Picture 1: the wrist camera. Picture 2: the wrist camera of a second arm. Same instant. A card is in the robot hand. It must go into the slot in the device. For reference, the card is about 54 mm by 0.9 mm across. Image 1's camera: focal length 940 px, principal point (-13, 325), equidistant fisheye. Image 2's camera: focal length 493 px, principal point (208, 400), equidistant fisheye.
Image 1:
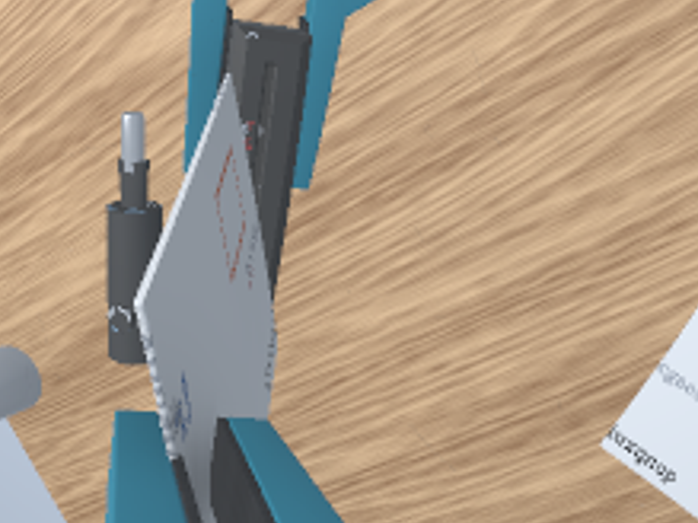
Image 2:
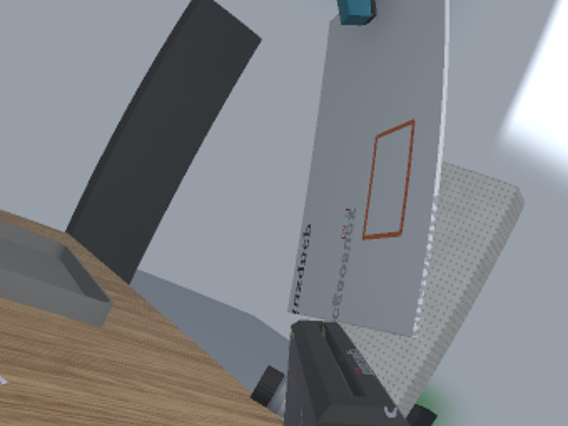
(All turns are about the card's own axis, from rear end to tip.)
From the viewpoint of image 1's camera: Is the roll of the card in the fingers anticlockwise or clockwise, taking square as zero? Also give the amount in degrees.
18 degrees anticlockwise
